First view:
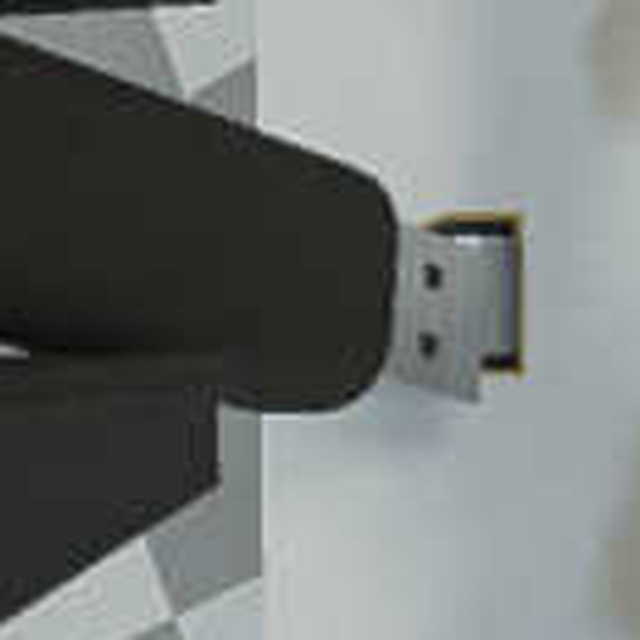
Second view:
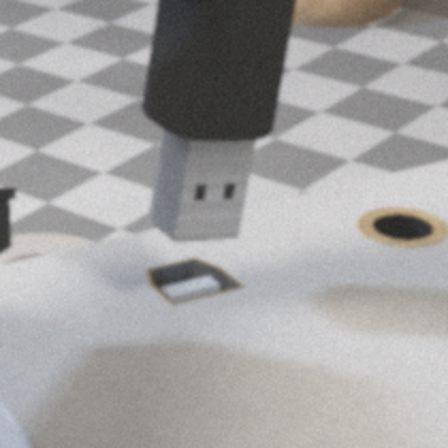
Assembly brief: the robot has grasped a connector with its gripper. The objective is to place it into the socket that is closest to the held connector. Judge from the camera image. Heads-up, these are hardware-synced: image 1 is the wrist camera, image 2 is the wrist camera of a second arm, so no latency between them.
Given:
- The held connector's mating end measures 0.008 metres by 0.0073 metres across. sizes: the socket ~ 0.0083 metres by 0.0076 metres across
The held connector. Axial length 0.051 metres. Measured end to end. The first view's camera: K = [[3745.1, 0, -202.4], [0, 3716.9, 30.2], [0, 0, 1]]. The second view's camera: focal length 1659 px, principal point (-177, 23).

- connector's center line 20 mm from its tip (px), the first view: (215, 262)
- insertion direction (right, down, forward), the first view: [0.63, 0.05, 0.77]

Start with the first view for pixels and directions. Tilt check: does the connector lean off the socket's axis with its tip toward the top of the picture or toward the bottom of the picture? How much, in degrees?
10 degrees down

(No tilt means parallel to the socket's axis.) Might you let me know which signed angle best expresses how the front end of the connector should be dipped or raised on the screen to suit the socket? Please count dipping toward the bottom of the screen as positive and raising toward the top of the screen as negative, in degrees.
-10°

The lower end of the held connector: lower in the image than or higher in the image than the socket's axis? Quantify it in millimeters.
1.8 mm lower

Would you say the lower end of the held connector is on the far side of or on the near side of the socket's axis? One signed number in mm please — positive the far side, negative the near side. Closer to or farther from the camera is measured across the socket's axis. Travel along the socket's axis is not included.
-2.6

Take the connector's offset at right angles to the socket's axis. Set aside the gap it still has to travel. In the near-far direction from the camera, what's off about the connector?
It's too near the camera.
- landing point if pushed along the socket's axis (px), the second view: (187, 293)
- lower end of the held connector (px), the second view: (188, 227)
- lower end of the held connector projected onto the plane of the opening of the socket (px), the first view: (500, 327)
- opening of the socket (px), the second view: (189, 279)
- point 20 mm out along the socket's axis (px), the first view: (258, 297)
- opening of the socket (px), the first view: (456, 295)
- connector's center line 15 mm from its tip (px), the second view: (210, 96)
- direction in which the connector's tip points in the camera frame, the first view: [0.63, 0.22, 0.74]
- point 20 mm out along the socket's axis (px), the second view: (190, 115)

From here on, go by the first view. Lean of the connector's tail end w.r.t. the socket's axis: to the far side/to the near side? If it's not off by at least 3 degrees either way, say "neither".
neither
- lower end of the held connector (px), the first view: (424, 329)

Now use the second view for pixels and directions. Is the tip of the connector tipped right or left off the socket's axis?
left

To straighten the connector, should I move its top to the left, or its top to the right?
Top to the left
